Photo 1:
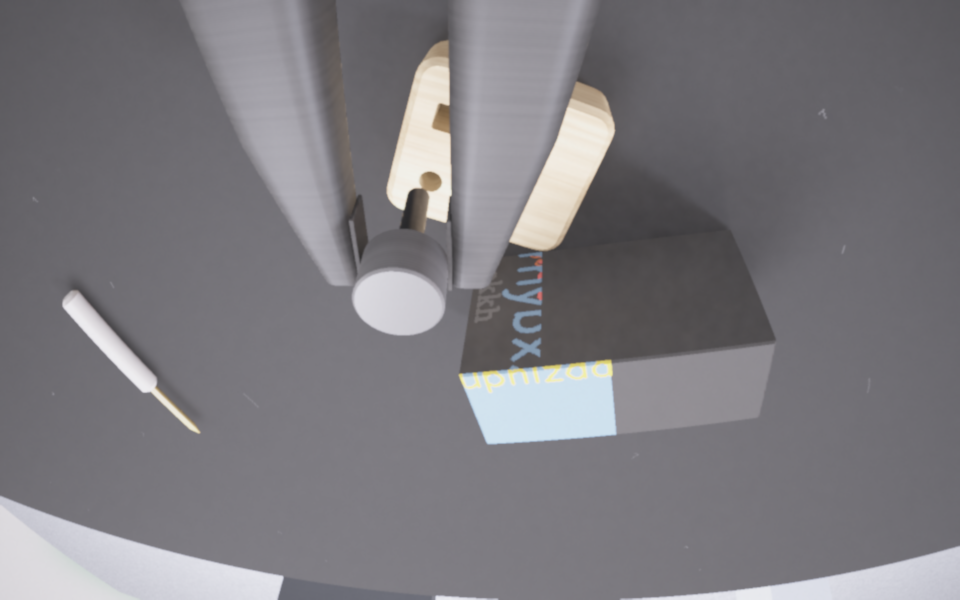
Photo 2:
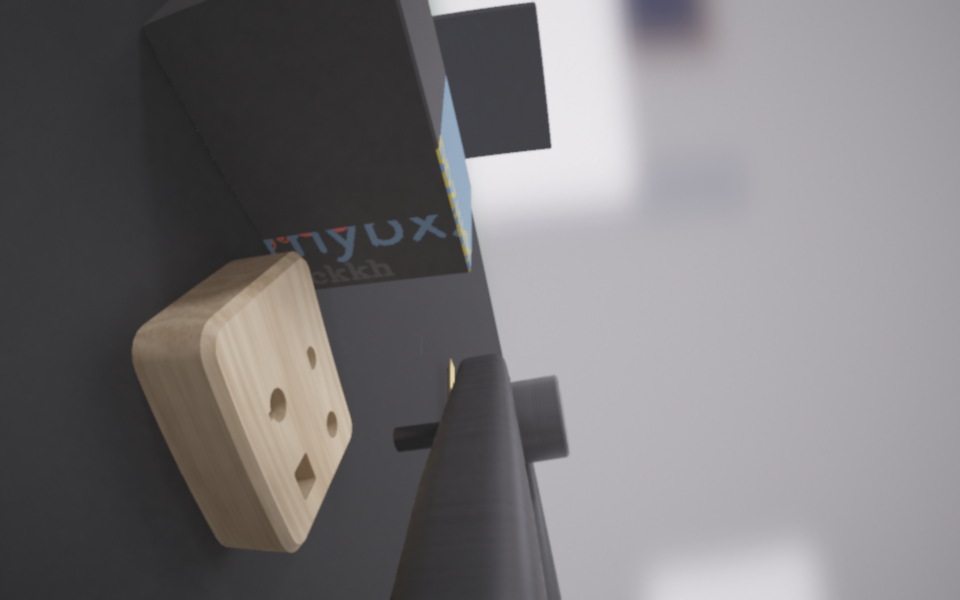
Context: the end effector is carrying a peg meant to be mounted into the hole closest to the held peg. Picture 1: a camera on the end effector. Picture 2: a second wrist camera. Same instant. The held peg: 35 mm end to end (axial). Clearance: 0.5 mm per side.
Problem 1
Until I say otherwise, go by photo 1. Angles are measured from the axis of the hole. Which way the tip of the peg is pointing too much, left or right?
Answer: It points too much to the left.

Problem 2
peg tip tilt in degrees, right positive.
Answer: -5

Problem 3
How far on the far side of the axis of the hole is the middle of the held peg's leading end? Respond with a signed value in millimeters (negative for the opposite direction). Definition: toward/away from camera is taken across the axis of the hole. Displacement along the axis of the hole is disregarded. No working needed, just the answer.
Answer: -5

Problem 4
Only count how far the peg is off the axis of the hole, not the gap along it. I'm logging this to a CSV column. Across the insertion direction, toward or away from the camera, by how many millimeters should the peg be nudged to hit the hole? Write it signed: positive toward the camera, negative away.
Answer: -5

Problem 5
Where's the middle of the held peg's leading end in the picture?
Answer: (418, 197)

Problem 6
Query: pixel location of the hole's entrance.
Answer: (430, 181)

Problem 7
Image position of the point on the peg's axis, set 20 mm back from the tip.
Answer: (407, 252)

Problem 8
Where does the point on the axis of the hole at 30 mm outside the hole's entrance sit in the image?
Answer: (406, 250)

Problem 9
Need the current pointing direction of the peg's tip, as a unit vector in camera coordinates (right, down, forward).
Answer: [0.02, -0.69, 0.72]

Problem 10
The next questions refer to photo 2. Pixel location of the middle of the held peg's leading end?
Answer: (397, 439)

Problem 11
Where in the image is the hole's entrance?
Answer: (332, 424)

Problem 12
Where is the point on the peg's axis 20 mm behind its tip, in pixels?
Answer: (490, 427)

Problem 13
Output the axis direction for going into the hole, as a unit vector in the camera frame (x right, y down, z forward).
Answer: [-0.99, 0.10, 0.12]

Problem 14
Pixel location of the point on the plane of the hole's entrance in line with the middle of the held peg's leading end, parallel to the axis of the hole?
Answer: (326, 442)

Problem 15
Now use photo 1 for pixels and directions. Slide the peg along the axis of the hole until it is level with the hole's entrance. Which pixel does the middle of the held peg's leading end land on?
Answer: (430, 164)

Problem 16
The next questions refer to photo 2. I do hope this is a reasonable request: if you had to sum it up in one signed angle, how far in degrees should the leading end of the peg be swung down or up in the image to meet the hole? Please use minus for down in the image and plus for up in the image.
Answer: +4°

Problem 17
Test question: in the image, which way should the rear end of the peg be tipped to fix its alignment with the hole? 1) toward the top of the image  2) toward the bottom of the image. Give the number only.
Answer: 2
